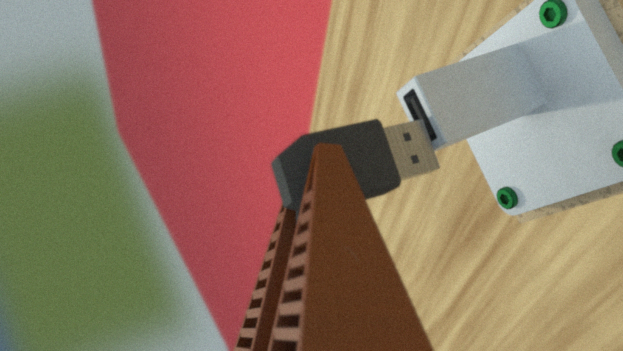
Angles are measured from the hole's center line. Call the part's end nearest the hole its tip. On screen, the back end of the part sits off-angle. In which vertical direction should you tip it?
Down

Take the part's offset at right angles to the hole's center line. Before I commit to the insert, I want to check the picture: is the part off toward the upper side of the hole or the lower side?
It's off toward the lower side in the picture.

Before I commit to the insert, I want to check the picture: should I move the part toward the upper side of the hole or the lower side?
Move it toward the upper side in the picture.

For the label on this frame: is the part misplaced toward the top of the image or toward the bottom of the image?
Bottom

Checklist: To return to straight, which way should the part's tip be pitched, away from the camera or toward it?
The tip should be pitched 3° away from the camera.

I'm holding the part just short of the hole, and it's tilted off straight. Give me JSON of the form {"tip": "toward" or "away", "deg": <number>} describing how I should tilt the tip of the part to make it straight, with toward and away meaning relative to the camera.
{"tip": "away", "deg": 3}

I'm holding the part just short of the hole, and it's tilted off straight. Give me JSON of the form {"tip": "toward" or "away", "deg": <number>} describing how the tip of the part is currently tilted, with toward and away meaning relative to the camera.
{"tip": "toward", "deg": 3}
